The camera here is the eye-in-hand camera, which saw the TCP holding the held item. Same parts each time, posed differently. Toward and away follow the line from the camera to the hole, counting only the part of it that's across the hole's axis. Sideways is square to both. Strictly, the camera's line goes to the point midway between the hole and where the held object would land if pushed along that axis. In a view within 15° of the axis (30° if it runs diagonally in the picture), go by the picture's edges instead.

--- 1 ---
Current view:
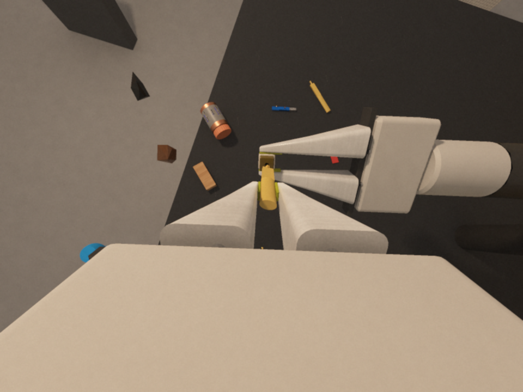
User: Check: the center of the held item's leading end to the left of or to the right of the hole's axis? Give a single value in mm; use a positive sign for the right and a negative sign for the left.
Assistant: 1.0
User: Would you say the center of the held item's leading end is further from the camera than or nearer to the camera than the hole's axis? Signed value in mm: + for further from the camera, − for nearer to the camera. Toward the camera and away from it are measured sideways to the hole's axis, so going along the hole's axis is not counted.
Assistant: 1.0
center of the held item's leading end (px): [267, 166]

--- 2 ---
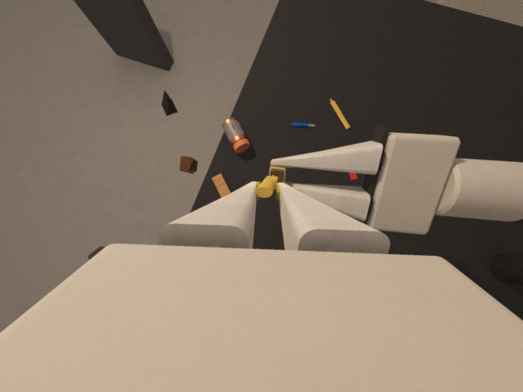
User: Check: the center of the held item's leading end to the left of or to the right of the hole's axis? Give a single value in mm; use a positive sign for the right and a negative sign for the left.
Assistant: -3.5
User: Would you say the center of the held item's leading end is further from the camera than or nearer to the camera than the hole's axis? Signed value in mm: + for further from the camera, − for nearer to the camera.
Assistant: -0.9
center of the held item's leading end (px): [273, 176]

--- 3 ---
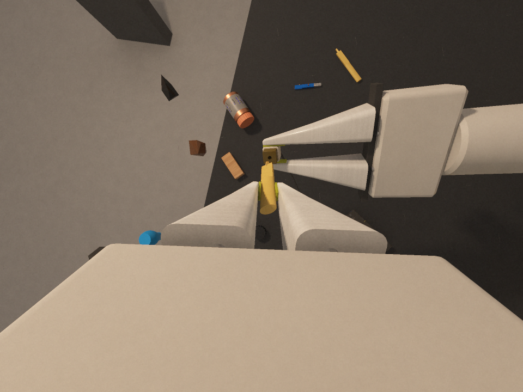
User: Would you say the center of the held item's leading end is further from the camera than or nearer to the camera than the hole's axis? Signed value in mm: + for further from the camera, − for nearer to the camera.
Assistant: 1.1
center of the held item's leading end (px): [267, 163]

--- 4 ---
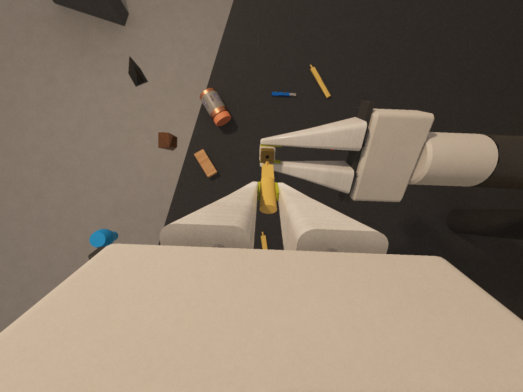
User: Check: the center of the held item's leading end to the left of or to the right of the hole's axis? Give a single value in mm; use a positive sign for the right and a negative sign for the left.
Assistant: 0.0
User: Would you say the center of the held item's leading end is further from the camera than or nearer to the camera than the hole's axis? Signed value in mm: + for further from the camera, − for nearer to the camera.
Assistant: 0.0
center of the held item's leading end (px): [267, 163]
